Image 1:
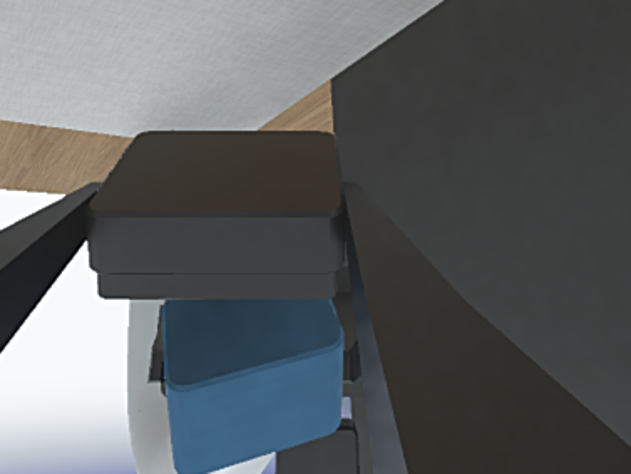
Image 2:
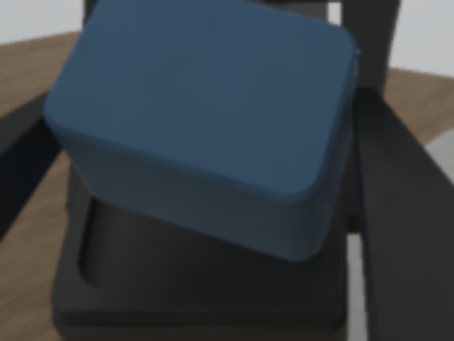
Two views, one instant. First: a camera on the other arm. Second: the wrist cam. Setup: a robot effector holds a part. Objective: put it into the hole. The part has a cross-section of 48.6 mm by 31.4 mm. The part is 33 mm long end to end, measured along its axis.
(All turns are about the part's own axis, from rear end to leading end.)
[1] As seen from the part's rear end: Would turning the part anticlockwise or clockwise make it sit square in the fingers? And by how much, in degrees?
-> anticlockwise, 16°

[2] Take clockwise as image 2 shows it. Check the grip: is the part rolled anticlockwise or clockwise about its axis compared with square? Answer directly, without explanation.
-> clockwise

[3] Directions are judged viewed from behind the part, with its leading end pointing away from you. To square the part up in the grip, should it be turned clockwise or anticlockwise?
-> anticlockwise

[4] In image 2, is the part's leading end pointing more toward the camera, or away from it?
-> away
